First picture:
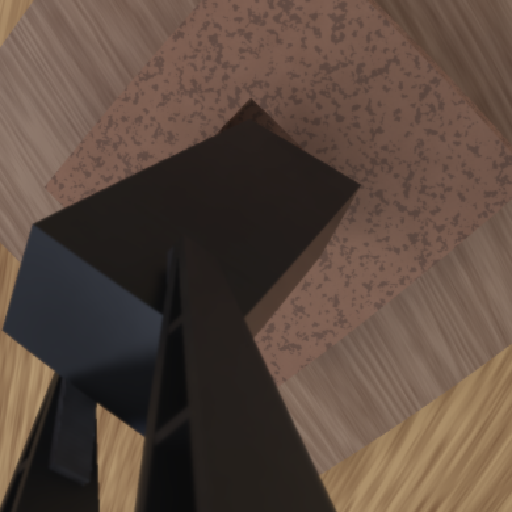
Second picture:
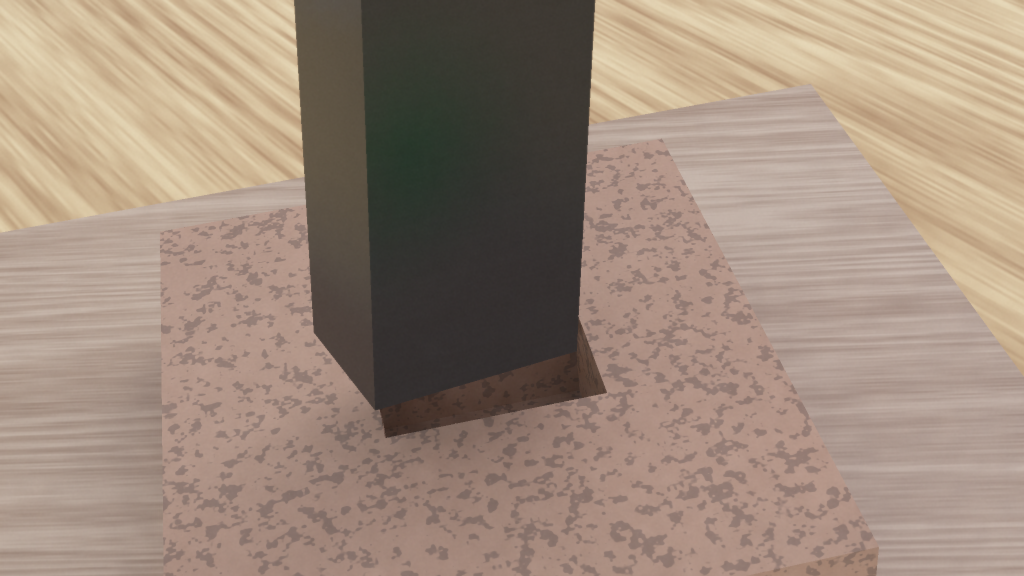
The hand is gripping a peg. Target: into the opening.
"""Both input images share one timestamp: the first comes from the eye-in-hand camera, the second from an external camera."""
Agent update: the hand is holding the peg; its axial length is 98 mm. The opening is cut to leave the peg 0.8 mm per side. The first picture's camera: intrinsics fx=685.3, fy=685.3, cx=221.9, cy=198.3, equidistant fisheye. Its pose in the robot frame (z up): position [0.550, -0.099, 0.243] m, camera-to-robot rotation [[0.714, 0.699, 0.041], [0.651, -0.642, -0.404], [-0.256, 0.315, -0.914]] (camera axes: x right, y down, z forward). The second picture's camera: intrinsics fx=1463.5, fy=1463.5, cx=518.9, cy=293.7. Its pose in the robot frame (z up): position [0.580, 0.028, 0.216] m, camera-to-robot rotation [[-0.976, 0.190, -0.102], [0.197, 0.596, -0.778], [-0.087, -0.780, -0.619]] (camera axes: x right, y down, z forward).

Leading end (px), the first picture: (285, 187)
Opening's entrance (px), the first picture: (266, 172)
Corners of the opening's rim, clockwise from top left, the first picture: (250, 97), (342, 188), (281, 243), (193, 157)
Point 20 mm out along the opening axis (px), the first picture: (252, 192)
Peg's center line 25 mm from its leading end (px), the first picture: (254, 213)
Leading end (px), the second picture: (444, 341)
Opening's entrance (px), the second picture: (482, 365)
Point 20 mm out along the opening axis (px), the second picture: (470, 277)
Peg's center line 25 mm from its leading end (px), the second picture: (443, 213)
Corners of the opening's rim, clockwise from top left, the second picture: (366, 339), (571, 298), (607, 392), (385, 438)
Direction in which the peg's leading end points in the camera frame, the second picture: [-0.02, 0.85, 0.52]
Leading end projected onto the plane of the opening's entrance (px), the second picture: (451, 389)
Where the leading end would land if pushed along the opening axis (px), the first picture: (291, 177)
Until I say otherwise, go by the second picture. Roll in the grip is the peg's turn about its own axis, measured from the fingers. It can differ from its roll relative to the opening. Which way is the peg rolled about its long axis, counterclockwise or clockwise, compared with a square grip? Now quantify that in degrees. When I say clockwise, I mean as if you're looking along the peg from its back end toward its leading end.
16.0° counterclockwise
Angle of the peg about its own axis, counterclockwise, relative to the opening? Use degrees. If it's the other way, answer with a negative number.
17.9
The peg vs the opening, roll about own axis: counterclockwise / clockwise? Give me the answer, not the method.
Counterclockwise
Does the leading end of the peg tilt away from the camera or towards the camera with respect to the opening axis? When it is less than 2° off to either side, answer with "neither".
Towards
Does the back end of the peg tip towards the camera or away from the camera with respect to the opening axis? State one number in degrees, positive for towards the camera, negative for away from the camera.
-6.2
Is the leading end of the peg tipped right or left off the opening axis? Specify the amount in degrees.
7.1° left
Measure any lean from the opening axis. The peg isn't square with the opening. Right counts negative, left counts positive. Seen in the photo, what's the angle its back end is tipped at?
-7.1°
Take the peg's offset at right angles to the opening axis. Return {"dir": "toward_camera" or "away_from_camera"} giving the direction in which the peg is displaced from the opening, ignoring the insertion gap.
{"dir": "toward_camera"}
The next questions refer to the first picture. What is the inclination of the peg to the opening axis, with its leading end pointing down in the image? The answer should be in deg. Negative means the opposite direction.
1.0
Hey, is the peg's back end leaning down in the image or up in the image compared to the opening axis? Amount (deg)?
1.0° up
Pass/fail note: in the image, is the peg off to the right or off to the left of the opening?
Off to the right
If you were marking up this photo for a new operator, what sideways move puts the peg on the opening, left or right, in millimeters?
Left, 7.9 mm
